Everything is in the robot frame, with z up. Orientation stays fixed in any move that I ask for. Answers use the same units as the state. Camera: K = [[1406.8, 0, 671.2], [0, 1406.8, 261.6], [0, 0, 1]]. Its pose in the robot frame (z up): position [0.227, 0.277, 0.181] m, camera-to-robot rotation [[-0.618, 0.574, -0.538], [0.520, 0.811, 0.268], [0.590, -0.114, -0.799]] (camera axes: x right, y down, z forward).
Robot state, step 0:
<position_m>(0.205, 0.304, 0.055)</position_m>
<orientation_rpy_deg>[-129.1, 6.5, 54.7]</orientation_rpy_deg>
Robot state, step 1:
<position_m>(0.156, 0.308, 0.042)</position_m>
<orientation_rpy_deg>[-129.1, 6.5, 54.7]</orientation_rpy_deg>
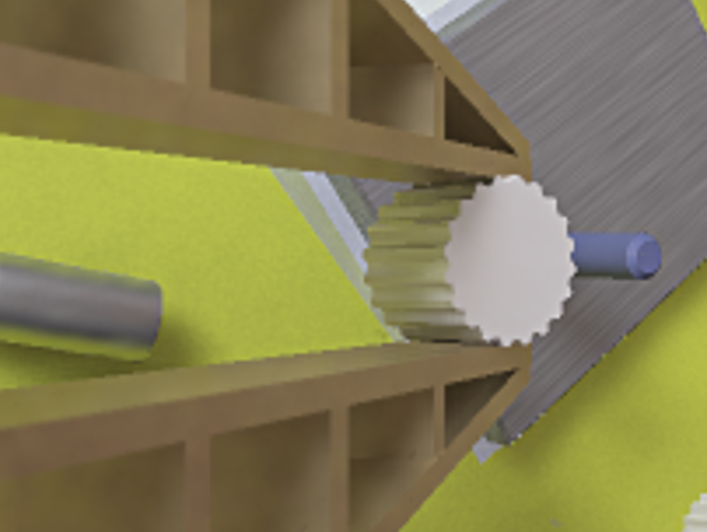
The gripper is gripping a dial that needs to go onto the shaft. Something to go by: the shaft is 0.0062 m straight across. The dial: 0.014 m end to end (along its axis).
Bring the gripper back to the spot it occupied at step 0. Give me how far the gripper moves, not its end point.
(0.049, -0.004, 0.013)
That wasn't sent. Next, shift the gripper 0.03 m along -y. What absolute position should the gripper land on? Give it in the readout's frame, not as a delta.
(0.156, 0.278, 0.042)
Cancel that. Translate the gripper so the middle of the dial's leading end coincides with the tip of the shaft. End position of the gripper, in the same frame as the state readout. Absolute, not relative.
(0.125, 0.327, 0.033)
